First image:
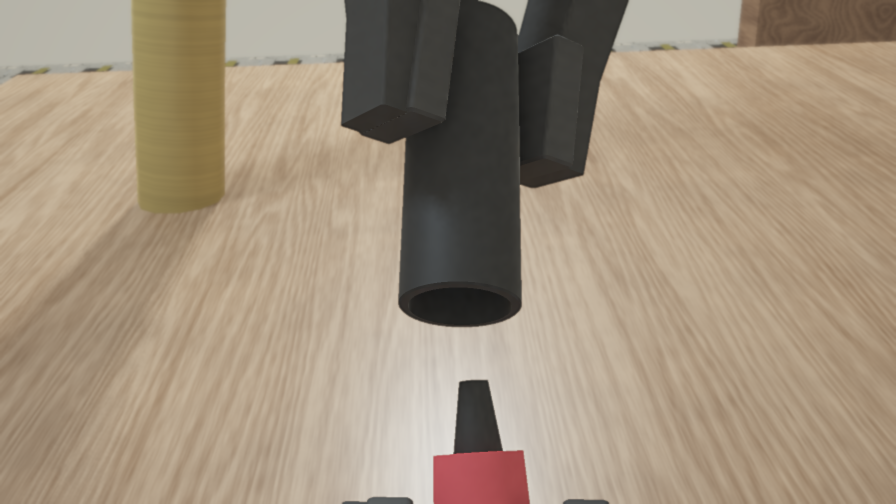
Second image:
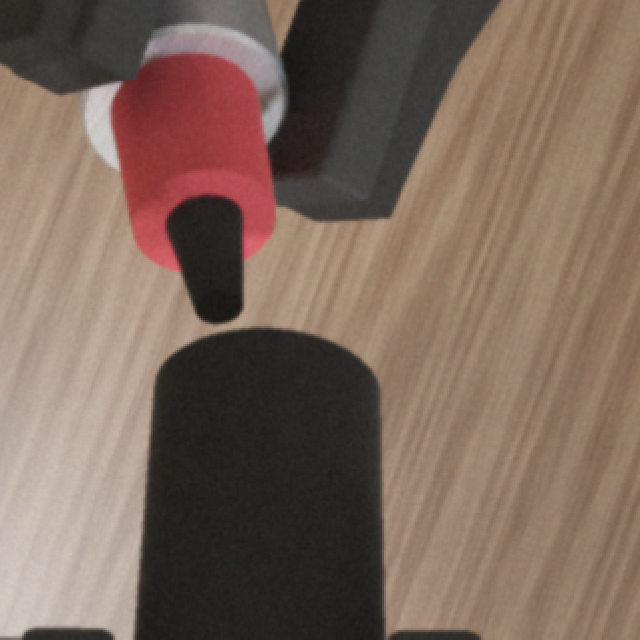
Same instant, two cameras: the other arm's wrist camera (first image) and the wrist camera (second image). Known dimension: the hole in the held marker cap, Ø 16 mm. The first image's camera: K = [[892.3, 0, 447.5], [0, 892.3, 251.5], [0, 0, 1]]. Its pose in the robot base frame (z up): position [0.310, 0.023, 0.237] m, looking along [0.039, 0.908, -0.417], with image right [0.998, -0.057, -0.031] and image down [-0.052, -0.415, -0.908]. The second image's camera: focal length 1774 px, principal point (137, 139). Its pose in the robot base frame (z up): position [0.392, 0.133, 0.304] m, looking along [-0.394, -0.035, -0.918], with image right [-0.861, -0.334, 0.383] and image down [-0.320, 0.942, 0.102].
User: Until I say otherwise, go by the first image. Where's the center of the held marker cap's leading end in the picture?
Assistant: (459, 307)

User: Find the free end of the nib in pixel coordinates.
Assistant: (473, 380)

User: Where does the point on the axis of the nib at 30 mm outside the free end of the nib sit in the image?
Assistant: (461, 194)

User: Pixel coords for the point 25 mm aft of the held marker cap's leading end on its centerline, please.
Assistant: (462, 166)

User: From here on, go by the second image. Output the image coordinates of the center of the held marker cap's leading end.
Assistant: (266, 390)

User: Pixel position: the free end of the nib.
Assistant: (219, 307)

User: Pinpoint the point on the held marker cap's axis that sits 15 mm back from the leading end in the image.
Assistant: (261, 550)

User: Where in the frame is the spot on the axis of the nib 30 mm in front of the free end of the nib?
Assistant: (269, 592)

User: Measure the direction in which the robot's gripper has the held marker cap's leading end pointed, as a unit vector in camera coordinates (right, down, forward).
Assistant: [0.07, -0.75, 0.66]

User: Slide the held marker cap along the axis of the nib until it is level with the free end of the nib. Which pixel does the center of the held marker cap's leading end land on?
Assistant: (247, 294)

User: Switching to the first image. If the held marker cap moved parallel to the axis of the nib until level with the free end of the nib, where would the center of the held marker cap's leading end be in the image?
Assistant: (464, 379)

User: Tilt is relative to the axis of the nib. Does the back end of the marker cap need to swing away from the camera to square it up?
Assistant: No

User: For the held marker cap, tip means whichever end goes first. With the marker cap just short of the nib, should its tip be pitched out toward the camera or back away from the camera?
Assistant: Back away from the camera

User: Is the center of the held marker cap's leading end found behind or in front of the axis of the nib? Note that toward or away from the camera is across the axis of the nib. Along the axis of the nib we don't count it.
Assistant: in front

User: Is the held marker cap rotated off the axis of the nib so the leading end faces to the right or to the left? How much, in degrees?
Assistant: 4 degrees left

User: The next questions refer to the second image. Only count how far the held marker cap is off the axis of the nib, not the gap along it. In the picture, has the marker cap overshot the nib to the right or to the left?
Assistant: It has overshot to the right.

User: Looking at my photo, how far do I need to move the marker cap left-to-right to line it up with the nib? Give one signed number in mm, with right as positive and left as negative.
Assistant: -2.7 mm

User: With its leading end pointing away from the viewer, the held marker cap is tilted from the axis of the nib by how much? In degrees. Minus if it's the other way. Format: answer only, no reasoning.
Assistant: -6
